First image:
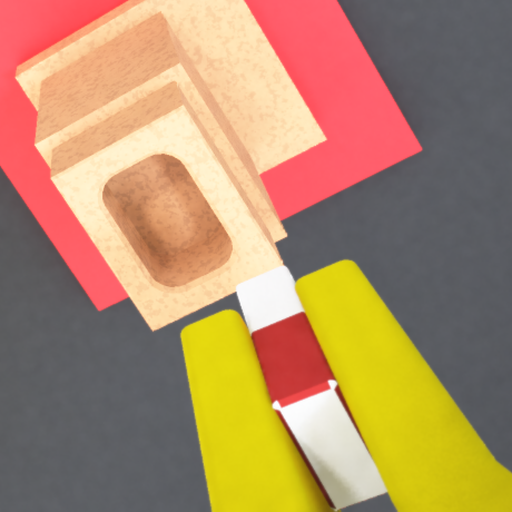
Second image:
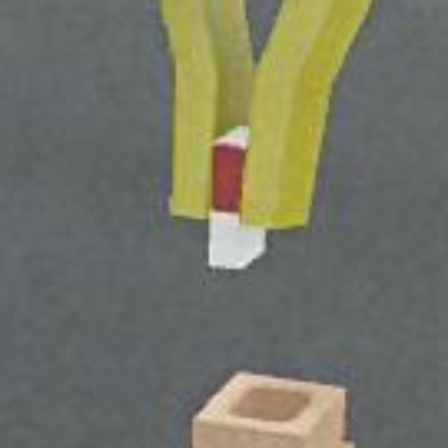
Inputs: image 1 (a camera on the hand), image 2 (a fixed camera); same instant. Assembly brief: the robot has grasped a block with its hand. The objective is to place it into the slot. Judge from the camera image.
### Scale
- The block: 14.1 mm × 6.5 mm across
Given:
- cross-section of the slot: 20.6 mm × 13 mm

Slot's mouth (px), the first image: (167, 223)
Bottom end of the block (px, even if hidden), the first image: (284, 319)
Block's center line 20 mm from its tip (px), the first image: (325, 425)
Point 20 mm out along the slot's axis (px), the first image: (182, 293)
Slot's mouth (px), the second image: (270, 402)
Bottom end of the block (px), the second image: (236, 259)
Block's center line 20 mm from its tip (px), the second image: (240, 156)
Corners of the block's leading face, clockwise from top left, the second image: (211, 266), (234, 248), (261, 253), (238, 270)
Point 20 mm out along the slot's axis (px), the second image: (275, 301)
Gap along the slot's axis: 25.2 mm
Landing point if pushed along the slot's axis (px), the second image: (231, 385)
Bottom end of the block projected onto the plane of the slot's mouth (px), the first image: (248, 227)
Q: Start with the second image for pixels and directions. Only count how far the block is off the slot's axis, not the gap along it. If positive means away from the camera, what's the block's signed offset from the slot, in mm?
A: +8.6 mm
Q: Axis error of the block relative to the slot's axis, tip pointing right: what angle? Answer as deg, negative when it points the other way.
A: 0
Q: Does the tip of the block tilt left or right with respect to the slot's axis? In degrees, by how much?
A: 0°
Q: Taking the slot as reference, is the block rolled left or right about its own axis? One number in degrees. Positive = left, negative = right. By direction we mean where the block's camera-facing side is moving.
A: 3
